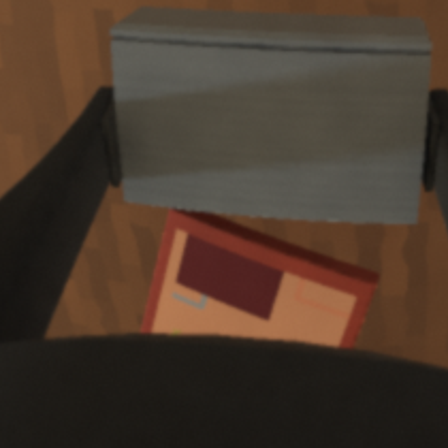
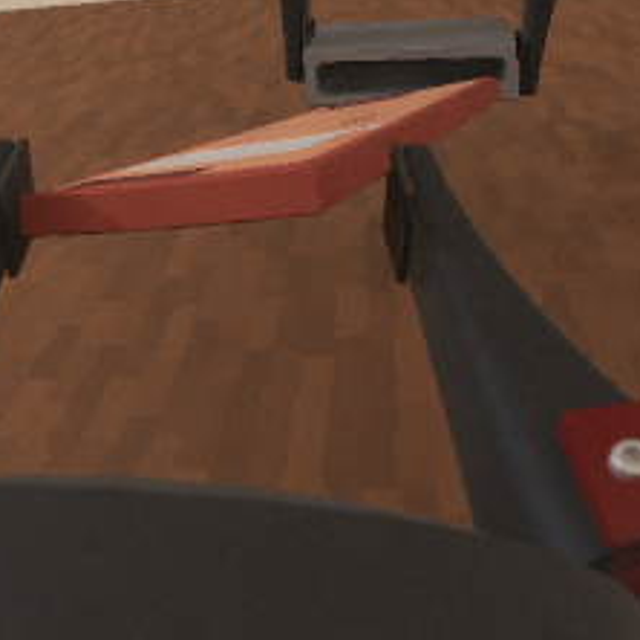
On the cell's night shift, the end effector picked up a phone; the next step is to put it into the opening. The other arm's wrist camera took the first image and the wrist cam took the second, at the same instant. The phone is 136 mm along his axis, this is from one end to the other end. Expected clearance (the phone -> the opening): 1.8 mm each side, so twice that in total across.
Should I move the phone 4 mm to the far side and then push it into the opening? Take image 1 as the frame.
Not yet. That move goes the wrong way. Swing the phone's tail end 14.8° right and 8.5° to the far side, pivoting on its tip. Roll it 11.0° clockwise, as seen from its tail end. Shift the phone 4 mm to the near side. Then push it straight in.

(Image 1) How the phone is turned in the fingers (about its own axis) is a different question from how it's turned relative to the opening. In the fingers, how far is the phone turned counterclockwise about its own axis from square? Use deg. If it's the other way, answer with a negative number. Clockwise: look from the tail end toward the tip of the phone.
12.1

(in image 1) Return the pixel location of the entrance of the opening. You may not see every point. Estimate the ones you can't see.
(271, 198)

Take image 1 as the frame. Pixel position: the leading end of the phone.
(273, 242)

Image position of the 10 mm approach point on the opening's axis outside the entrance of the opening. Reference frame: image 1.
(271, 233)

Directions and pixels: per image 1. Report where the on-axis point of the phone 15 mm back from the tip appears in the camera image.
(258, 290)

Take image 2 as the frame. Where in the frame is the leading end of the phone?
(408, 104)

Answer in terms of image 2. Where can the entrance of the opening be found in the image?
(410, 76)

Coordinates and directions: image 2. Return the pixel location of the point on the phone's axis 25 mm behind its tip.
(381, 115)

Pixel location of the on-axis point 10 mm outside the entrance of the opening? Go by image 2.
(409, 85)

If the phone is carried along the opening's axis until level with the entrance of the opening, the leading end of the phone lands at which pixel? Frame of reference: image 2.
(410, 89)

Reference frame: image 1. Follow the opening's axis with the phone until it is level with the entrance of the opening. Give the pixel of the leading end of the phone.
(272, 189)
